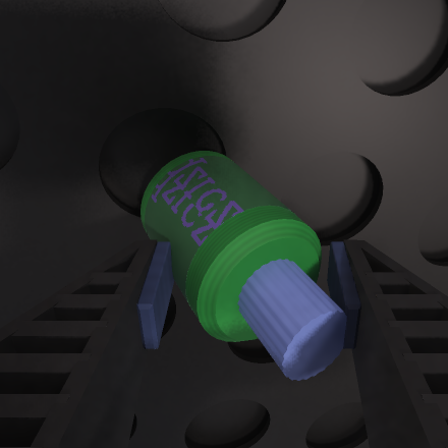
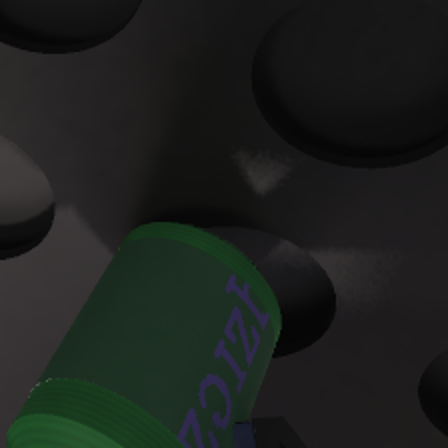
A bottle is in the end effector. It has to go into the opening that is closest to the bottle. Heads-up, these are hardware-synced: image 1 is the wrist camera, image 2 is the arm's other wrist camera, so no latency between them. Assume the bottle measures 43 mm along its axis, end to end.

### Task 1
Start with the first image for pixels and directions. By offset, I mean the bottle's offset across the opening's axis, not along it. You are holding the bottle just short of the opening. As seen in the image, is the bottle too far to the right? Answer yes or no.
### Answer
Yes

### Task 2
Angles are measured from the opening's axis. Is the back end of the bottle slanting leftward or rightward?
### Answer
It slants rightward.

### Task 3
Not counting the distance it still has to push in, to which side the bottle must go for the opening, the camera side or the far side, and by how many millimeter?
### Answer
To the camera side, 6 mm.
